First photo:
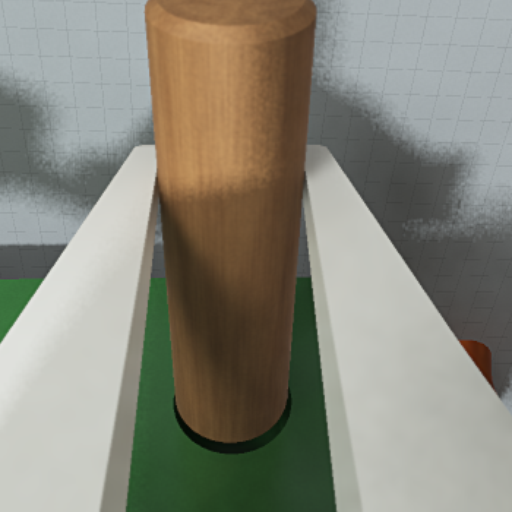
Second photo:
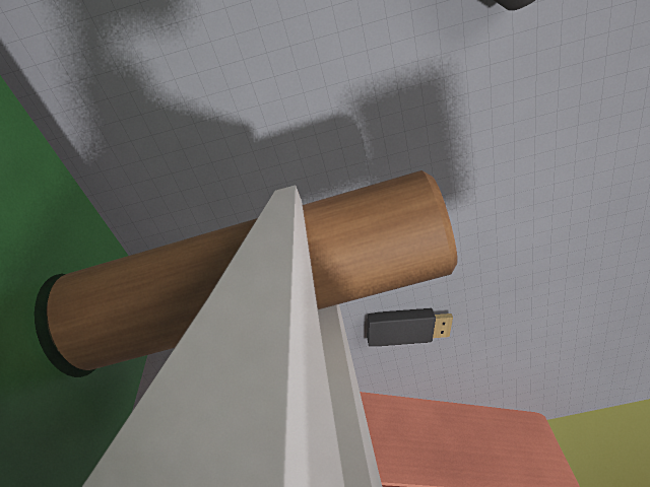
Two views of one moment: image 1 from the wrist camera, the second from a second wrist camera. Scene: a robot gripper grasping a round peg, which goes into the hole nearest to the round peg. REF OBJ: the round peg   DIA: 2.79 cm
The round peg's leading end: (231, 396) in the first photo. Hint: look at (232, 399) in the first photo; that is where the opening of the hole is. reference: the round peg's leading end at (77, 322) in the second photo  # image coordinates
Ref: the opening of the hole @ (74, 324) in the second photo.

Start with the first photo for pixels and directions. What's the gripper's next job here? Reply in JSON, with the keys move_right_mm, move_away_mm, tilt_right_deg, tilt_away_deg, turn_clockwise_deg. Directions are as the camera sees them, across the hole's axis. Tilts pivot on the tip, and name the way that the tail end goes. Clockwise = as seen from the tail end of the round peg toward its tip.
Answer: {"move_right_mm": 0.3, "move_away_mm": -0.1, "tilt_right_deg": 0, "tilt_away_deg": 0, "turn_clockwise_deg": 0}
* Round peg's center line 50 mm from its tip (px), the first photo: (231, 248)
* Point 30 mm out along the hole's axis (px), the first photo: (232, 318)
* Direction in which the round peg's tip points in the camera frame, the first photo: [-0.02, 0.82, 0.58]
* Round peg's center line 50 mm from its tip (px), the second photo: (242, 276)
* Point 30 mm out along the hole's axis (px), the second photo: (171, 297)
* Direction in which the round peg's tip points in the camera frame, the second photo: [-0.96, 0.27, 0.11]
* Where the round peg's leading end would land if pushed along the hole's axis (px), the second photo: (73, 323)
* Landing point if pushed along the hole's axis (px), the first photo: (231, 398)
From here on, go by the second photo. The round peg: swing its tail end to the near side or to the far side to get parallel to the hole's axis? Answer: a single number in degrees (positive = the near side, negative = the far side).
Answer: 0
